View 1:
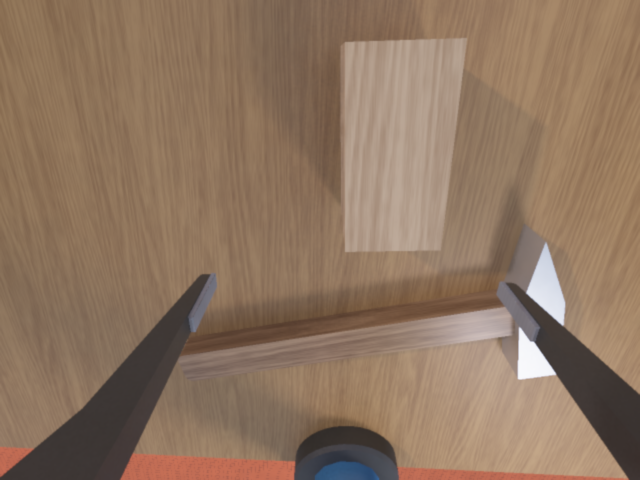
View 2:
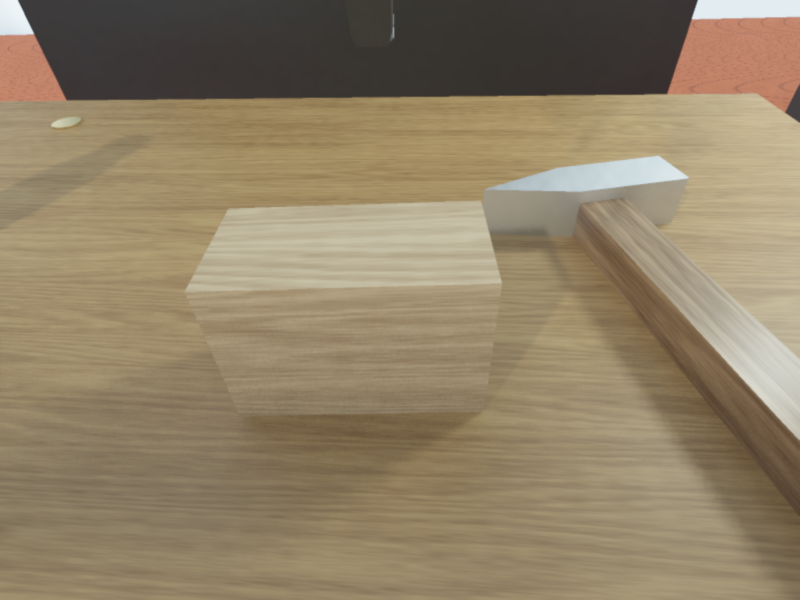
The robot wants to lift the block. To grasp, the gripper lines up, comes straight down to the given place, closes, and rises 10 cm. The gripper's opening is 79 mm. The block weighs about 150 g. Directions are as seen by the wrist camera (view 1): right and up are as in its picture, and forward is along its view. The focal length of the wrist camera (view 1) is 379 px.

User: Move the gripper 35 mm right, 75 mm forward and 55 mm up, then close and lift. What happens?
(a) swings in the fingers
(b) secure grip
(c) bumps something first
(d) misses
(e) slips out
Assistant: b
